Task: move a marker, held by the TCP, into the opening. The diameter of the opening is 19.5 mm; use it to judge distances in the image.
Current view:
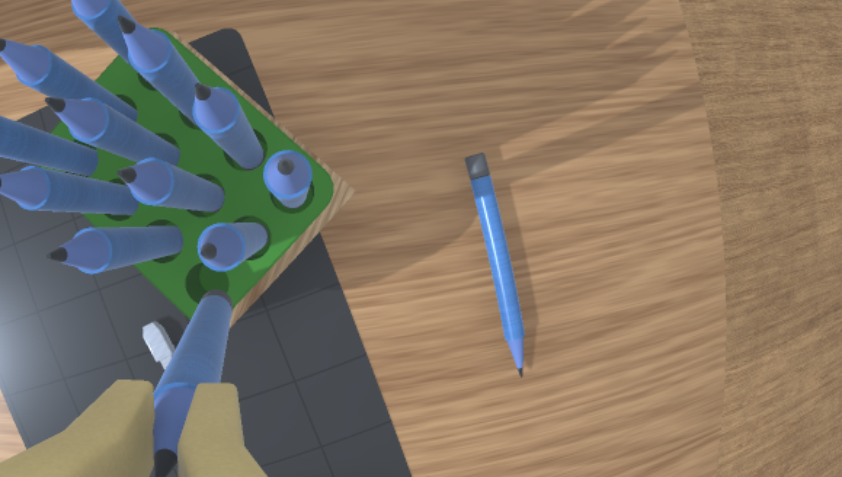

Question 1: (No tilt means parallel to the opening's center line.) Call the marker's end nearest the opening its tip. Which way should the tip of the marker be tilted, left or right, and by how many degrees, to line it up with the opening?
Right, 5 degrees

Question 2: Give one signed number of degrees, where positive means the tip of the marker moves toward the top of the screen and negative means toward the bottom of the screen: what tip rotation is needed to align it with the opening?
-2

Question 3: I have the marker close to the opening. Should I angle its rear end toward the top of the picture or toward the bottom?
Top

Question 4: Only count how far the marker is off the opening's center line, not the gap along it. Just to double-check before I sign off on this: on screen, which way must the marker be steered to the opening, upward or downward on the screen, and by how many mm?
Upward, 7.3 mm

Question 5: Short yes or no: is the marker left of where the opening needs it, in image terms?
No
